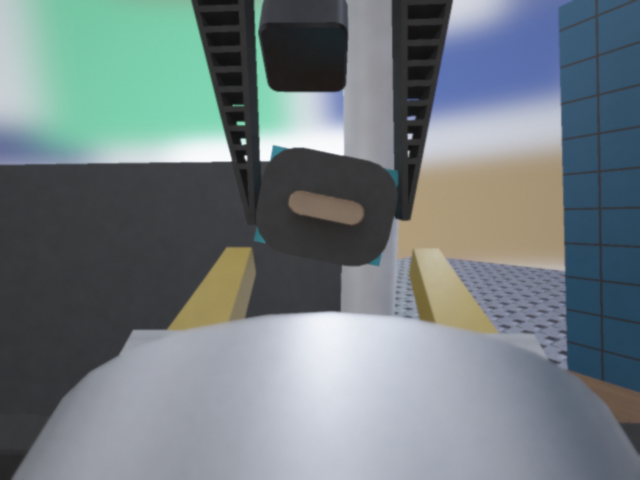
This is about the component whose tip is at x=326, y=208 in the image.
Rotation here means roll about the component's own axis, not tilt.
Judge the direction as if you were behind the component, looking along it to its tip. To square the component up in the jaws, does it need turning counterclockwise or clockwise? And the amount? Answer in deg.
clockwise, 13°

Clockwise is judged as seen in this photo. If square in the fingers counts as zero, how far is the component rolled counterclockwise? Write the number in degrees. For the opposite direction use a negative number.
-13

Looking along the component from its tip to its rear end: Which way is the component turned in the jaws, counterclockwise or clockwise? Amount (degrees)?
clockwise, 13°

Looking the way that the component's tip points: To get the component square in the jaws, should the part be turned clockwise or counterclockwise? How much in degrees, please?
clockwise, 13°
